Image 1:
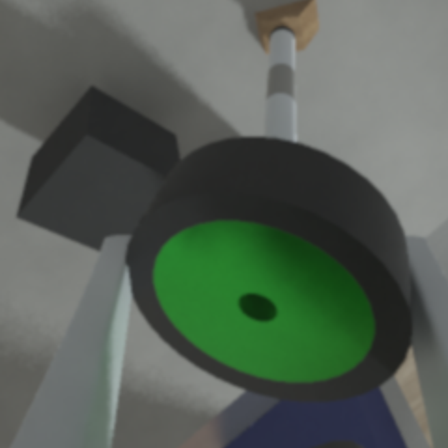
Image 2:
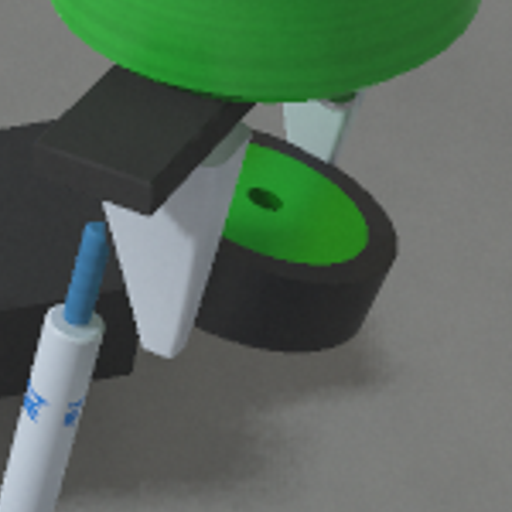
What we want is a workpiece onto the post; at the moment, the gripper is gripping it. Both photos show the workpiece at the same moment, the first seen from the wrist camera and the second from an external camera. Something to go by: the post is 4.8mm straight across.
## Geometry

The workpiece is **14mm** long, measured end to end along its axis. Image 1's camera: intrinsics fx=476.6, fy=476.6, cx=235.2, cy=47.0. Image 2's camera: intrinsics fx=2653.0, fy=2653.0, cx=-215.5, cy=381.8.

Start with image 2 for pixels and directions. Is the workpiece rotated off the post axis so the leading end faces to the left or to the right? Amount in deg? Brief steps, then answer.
Leading end at (232, 270)
10 mm back along its center line: (256, 218)
If it were straight, that would be at (248, 221)
The difference has a component of 7.3 px to the right
At about 6.53 px/mm, that's 7.3 / 6.53 = 1.1 mm
Its back end leans asin(1.1 / 10) = 6° that way, so its leading end points to the left
Answer: left, 6°
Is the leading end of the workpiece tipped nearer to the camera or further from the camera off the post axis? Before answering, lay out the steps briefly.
If it were straight, the workpiece would be seen about 52° from end-on
It's seen about 61° from end-on
Its back end leans 61 - 52 = 9° further from the camera, so its leading end points nearer to the camera
Answer: nearer
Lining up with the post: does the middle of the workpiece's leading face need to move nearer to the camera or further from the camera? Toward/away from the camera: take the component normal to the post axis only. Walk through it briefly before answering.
Image 2: leading end at (232, 270), post at (100, 227)
Image 1: leading end at (275, 237), post at (275, 297)
Let g be the gap along the axis, d the offset away from image 2's camera, and s the offset to the right in image 2
s ≈ 21.9 mm
In image 2 it looks -1.3 mm out along the axis: 0.79 g + 0.61 d - 0.02 s = -1.3
In image 1 it looks -0.2 mm across the axis (right is positive): -0.95 d - 0.3 s = -0.2
Solving: g = 4.1 mm, d = -6.7 mm
Answer: further
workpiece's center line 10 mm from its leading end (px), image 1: (262, 286)
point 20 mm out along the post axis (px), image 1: (272, 409)
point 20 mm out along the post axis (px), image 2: (127, 128)
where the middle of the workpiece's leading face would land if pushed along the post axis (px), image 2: (226, 289)
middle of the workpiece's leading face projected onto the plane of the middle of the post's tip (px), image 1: (276, 219)
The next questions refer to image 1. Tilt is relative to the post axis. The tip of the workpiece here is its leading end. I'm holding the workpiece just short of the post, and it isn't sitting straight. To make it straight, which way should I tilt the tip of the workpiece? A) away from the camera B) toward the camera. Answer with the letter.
B
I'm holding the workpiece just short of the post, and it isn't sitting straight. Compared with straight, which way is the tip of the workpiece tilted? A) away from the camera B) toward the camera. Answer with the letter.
A
